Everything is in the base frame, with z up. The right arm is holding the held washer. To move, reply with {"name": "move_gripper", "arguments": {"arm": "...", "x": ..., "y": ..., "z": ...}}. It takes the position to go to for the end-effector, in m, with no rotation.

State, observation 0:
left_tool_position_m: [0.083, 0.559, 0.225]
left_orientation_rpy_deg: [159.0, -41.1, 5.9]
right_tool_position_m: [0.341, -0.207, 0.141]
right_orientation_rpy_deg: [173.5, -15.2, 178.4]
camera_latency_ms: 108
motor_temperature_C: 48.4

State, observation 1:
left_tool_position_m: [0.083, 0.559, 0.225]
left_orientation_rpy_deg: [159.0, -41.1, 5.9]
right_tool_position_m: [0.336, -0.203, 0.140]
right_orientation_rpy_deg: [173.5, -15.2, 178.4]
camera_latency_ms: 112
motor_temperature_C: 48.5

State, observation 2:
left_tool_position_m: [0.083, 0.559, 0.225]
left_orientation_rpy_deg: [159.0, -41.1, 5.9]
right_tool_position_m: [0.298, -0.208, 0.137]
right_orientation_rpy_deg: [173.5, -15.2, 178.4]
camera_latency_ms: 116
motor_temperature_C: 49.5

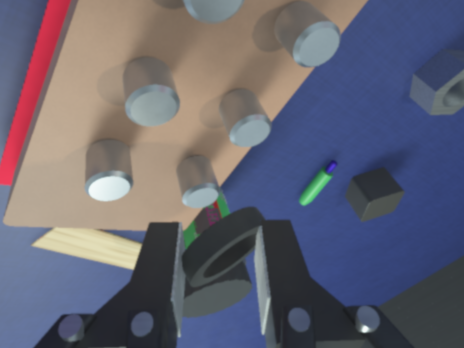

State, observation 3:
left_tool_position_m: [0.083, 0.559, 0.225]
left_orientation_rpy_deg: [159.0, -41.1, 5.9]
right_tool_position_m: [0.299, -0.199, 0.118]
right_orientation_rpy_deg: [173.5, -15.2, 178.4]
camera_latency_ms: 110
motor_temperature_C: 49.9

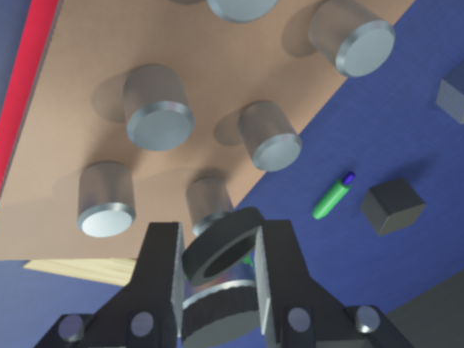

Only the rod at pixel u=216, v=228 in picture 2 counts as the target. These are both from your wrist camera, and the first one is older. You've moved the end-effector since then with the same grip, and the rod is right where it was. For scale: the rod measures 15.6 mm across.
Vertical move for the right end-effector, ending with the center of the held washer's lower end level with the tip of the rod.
{"name": "move_gripper", "arguments": {"arm": "right", "x": 0.299, "y": -0.199, "z": 0.112}}
